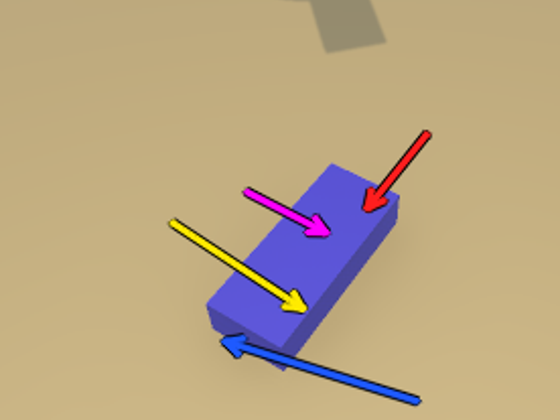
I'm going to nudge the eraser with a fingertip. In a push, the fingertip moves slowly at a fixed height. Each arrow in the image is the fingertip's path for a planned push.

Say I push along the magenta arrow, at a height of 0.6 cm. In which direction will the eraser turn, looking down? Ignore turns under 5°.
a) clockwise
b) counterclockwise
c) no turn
a

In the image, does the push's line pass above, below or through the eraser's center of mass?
Above it

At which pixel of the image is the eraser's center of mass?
(309, 259)

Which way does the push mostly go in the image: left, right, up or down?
right

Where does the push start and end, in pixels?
From (247, 192) to (325, 232)
